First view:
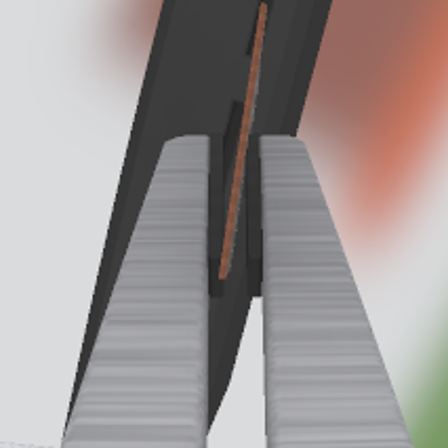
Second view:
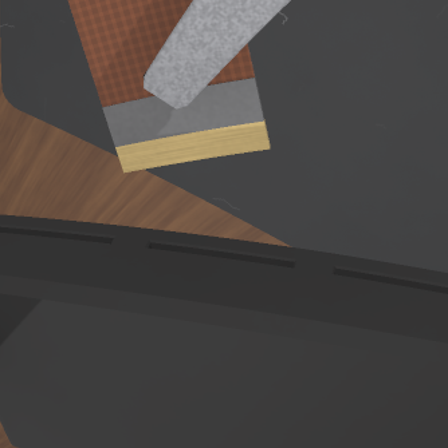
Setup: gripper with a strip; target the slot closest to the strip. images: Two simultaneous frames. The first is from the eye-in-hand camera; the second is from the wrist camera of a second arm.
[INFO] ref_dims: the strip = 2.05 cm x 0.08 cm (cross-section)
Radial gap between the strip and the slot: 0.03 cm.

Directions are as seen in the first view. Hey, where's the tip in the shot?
[240, 176]
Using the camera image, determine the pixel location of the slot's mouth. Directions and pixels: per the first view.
[217, 186]
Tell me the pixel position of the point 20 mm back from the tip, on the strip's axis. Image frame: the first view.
[241, 159]
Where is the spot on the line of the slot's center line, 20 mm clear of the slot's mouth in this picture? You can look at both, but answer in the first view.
[188, 212]
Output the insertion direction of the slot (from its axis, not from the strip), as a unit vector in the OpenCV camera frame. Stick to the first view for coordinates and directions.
[0.11, -0.19, 0.98]
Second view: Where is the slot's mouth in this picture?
[219, 252]
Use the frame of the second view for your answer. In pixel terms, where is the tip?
[195, 159]
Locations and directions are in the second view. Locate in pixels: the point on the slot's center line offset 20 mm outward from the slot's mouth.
[215, 126]
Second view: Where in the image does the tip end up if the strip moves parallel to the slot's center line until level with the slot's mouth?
[199, 234]
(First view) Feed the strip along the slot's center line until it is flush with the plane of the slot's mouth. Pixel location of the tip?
[254, 162]
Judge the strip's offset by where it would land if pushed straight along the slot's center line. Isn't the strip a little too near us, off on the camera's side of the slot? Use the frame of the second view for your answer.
No
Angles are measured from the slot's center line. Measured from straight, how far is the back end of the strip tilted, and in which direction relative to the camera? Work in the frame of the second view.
8°, away from the camera
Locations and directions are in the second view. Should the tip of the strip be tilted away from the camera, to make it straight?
Yes
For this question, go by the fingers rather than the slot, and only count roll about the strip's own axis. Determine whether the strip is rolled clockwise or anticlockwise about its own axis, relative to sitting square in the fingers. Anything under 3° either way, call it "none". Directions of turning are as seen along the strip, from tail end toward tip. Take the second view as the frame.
clockwise
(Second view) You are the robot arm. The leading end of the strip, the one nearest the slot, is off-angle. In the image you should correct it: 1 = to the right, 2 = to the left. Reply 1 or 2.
2
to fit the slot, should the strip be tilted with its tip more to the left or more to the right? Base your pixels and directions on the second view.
left
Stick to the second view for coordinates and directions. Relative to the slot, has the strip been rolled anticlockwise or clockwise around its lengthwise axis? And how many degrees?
7° anticlockwise
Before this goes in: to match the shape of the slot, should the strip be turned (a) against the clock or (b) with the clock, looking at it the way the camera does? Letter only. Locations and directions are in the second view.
b
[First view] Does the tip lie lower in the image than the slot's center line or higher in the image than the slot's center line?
higher
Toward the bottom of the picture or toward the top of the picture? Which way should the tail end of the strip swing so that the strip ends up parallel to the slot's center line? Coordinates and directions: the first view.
down
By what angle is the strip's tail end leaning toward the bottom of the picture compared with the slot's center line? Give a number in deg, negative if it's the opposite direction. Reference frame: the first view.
-12
